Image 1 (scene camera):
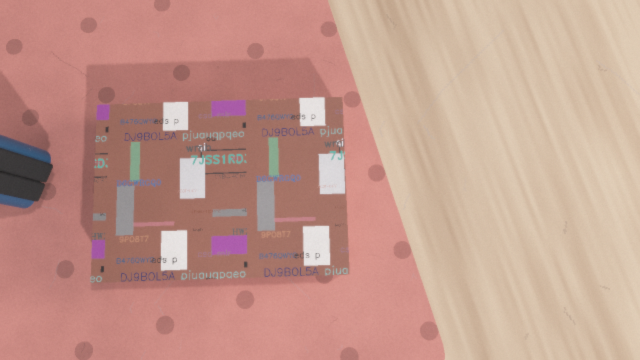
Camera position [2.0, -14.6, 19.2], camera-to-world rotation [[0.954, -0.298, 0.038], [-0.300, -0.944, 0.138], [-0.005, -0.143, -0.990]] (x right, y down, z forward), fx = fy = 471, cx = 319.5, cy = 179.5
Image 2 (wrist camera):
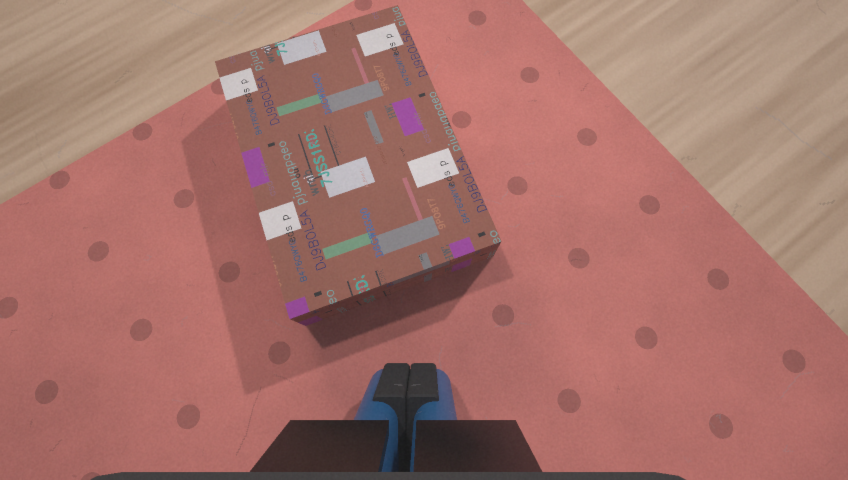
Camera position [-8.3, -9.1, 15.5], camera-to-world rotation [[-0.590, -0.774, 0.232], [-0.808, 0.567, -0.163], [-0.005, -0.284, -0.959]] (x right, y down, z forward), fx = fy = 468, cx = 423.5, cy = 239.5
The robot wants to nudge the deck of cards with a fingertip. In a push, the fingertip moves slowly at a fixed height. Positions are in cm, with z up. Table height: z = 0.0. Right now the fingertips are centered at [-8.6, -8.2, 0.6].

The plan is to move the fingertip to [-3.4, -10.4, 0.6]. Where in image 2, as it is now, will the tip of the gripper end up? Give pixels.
[371, 231]

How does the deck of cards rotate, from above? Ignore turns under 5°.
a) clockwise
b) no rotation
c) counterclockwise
b

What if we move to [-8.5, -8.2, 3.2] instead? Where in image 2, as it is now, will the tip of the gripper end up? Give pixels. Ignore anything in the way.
[404, 404]
